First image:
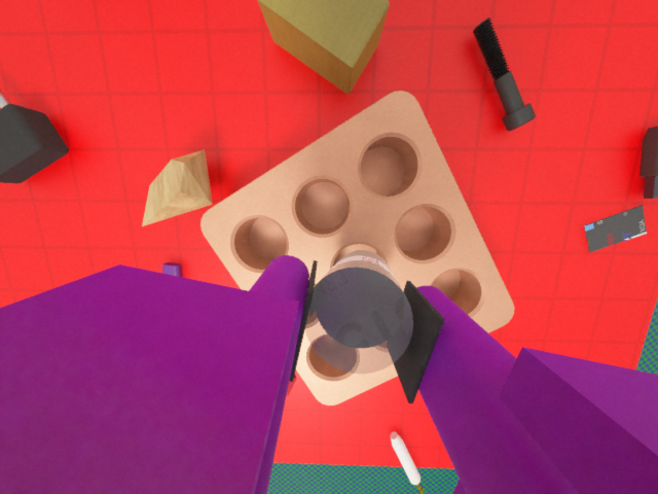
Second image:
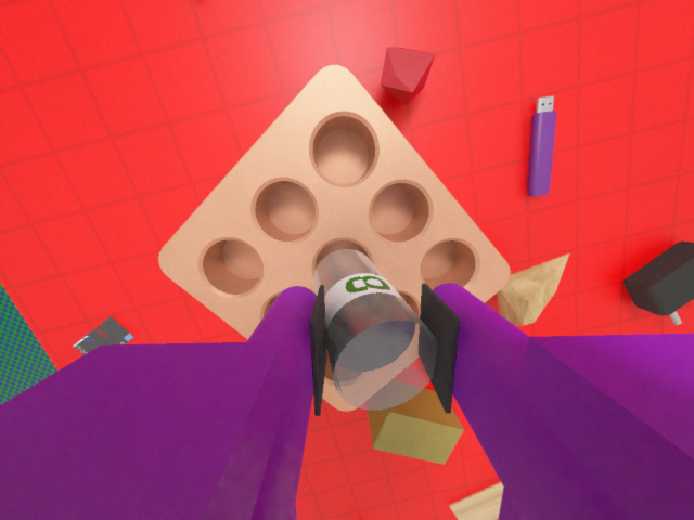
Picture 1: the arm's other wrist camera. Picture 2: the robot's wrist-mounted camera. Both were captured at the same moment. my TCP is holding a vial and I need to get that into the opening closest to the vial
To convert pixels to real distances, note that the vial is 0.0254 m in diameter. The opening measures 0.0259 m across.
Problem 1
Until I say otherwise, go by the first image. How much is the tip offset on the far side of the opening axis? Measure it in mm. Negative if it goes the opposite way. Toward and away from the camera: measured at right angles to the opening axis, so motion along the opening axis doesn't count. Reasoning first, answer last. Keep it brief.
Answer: The first image: tip at (361, 278), opening at (358, 270)
The second image: tip at (344, 277), opening at (343, 268)
Let g be the gap along the axis, d the offset away from the first image's camera, and s the offset to the right in the first image
s ≈ 0.1 mm
In the first image it looks 3.7 mm out along the axis: 0.3 g + 0.95 d = 3.7
In the second image it looks 3.8 mm out along the axis: 0.29 g - 0.86 d + 0.41 s = 3.8
Solving: g = 12.7 mm, d = -0.1 mm
Final answer: -0.1

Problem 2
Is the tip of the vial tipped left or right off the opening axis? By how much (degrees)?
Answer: Right, 5°

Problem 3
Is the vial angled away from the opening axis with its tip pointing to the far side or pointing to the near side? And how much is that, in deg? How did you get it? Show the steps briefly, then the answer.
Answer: If it were straight, the vial would be seen about 20° from end-on
It's seen about 11° from end-on
Its back end leans 20 - 11 = 9° to the near side, so its tip points to the far side
Final answer: Far side, 9°
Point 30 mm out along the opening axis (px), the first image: (366, 294)
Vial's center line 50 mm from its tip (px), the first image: (356, 320)
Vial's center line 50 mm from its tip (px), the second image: (387, 366)
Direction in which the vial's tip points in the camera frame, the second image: [-0.21, -0.35, 0.91]
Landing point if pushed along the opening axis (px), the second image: (343, 268)
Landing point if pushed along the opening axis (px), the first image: (359, 270)

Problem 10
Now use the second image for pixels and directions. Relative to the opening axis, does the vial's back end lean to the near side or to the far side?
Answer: Far side

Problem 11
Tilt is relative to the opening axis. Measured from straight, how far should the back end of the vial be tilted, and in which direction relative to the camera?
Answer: 7°, toward the camera
